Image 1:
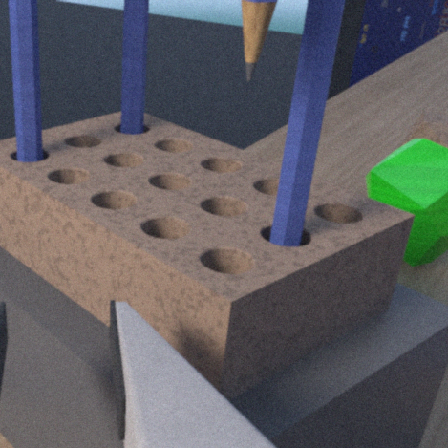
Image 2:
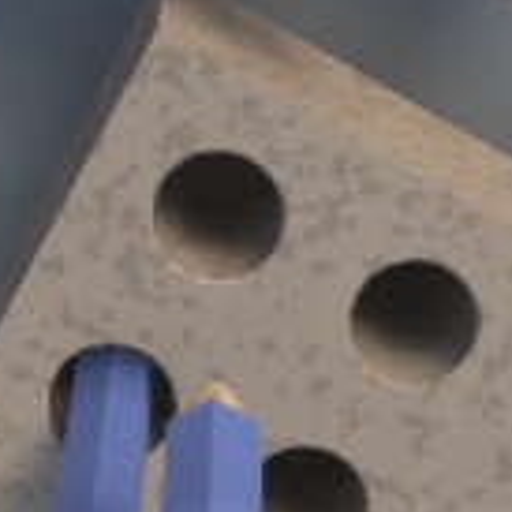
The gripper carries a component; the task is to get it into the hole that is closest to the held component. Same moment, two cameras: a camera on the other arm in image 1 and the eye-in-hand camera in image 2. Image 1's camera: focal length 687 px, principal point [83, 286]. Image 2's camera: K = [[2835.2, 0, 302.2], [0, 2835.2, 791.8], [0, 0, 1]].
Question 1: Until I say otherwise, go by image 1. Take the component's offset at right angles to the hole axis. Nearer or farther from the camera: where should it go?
nearer

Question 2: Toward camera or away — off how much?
2 mm away from the camera.
